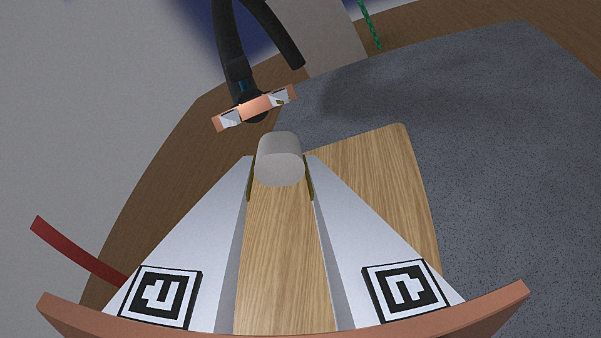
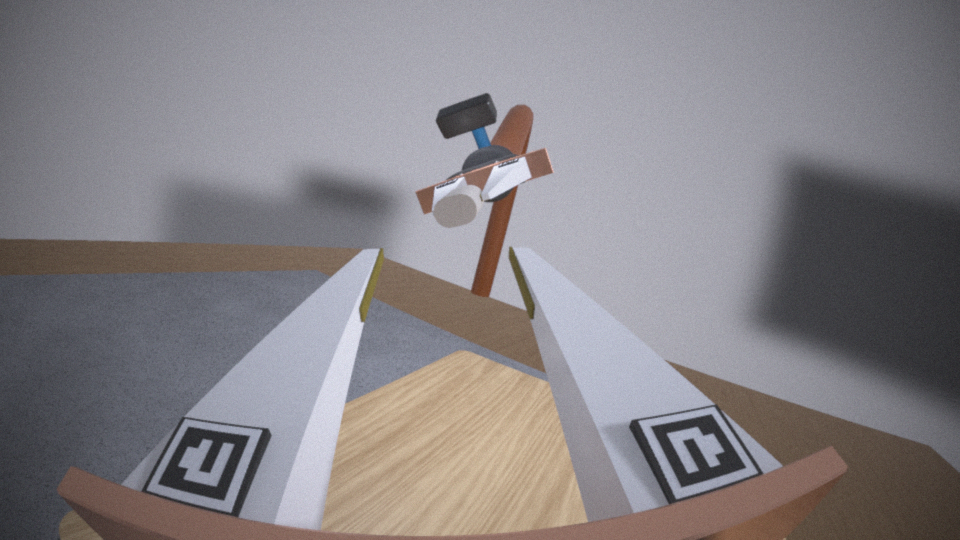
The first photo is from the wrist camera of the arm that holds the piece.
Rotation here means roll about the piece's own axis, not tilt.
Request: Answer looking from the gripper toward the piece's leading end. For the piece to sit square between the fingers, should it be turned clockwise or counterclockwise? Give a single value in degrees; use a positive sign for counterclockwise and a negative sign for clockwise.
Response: -4
